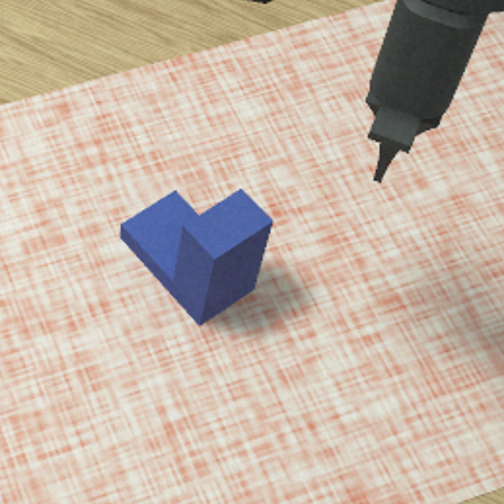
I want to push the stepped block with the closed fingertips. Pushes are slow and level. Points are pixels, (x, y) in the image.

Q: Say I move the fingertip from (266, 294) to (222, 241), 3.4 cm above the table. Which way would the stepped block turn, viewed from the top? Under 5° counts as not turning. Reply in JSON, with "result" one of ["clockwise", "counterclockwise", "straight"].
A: {"result": "counterclockwise"}

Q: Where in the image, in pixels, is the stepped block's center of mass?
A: (206, 254)

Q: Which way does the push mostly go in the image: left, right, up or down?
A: up
